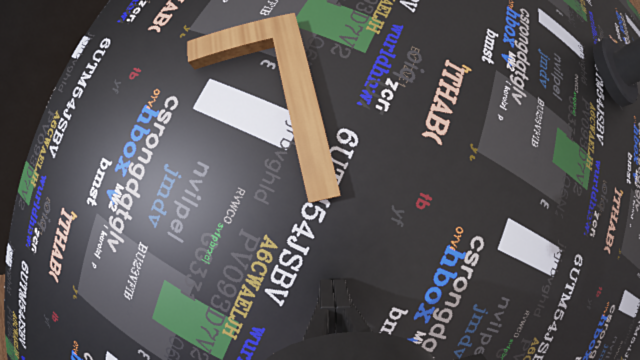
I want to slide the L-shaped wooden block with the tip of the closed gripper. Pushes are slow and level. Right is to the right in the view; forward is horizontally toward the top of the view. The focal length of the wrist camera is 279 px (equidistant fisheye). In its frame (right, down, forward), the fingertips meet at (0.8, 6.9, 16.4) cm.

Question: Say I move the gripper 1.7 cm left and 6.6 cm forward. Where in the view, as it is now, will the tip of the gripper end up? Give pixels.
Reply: (303, 185)

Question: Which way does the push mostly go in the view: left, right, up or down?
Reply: up

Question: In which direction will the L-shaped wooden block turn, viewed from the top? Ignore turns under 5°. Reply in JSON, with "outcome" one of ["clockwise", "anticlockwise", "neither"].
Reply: {"outcome": "neither"}
